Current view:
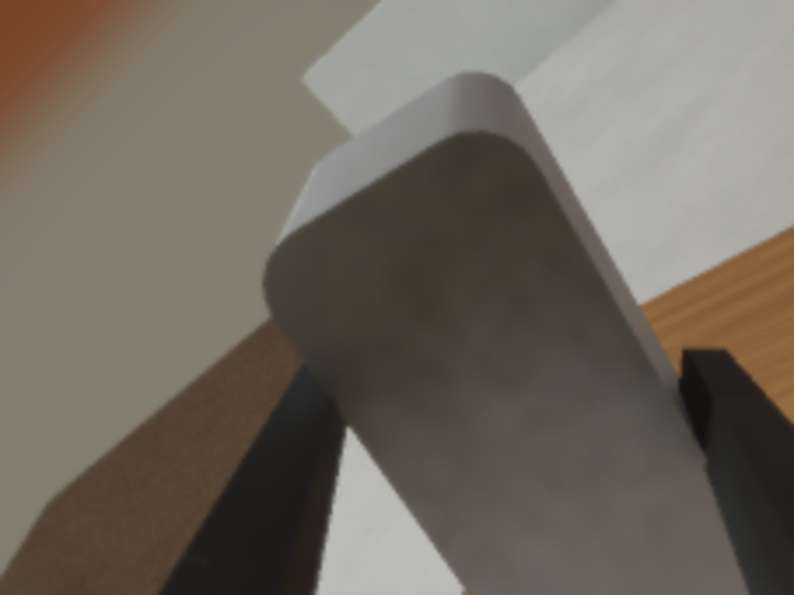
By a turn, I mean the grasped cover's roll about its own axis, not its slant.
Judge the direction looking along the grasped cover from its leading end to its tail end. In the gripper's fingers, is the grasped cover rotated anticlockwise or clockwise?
Clockwise
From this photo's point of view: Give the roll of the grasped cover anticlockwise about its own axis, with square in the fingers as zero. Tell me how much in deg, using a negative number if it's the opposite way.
31
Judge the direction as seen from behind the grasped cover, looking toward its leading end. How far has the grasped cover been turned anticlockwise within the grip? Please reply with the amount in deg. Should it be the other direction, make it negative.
31
